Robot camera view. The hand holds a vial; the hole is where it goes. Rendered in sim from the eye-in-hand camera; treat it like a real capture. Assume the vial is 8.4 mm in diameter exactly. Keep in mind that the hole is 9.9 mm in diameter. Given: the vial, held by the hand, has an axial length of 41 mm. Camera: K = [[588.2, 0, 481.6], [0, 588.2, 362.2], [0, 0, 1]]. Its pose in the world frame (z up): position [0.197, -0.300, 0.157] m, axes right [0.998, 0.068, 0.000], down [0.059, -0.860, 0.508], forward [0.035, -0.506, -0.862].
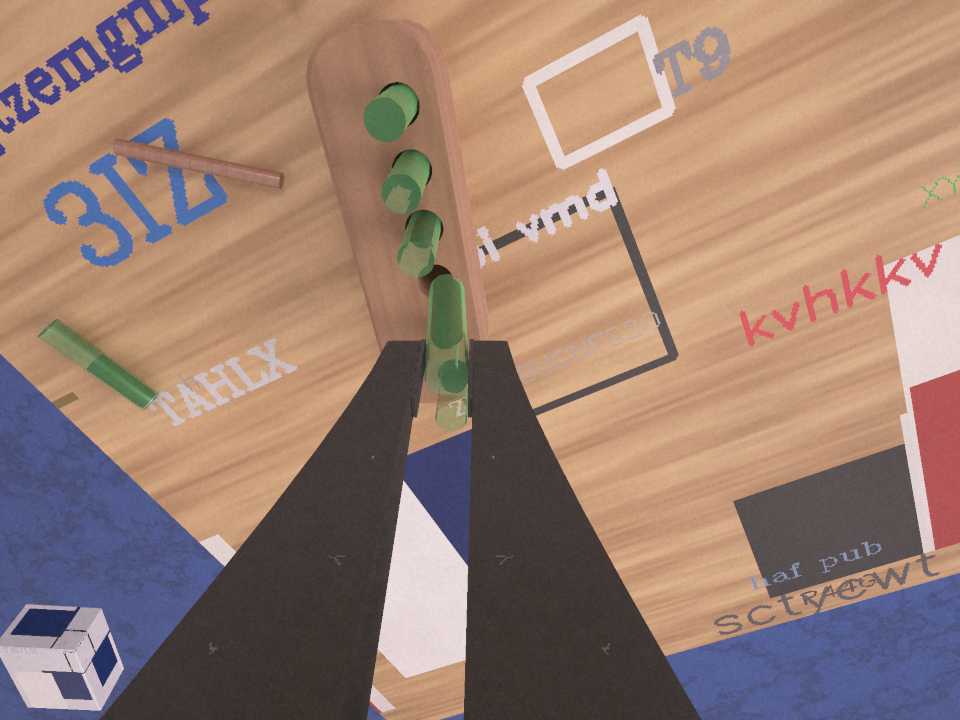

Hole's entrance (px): (435, 281)
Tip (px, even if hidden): (447, 288)
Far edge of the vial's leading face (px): (444, 302)
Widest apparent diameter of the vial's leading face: 31 px
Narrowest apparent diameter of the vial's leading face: 28 px
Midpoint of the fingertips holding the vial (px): (448, 348)
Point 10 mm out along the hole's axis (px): (432, 296)
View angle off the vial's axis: 23.2°
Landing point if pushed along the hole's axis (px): (449, 266)
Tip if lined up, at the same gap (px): (431, 304)
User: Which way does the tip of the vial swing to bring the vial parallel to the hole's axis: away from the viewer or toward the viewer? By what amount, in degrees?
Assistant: Toward, 0.6°
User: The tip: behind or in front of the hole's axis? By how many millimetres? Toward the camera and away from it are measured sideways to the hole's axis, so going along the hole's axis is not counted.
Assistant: In front, 4.9 mm
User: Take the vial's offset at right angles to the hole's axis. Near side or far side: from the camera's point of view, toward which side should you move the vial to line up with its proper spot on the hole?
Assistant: Far side
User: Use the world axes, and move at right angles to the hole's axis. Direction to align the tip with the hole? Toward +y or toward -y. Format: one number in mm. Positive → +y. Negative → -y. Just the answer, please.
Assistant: -4.5
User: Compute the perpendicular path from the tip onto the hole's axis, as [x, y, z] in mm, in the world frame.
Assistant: [-3.8, -4.5, 0.0]
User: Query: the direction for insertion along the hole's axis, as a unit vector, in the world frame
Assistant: [0.00, 0.00, -1.00]
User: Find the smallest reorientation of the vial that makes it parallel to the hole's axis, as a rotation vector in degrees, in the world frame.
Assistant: [0, -3, 0]
